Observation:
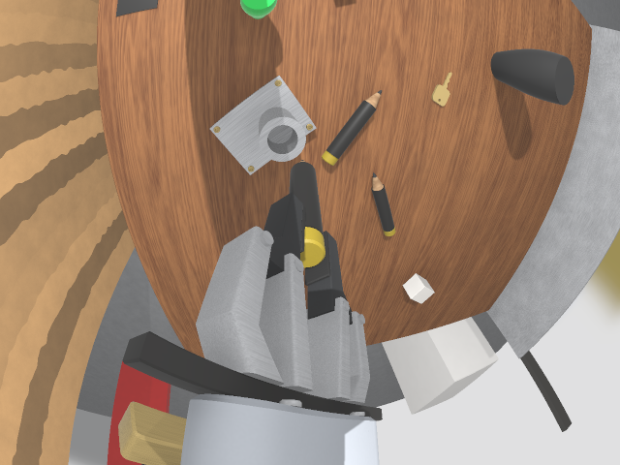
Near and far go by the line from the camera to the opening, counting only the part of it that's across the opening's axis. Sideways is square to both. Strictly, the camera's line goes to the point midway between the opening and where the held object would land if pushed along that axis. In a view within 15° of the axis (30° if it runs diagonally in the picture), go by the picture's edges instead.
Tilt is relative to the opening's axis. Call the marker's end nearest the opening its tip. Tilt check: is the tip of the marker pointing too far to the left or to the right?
right
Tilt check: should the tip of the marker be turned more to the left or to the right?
left
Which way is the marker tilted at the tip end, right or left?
Right
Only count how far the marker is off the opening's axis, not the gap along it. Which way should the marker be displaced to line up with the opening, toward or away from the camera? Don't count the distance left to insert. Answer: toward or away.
toward
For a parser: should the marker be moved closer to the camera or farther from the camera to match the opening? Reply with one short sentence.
It should be moved closer to the camera.
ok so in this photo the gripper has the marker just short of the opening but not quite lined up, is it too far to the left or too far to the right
too far to the right
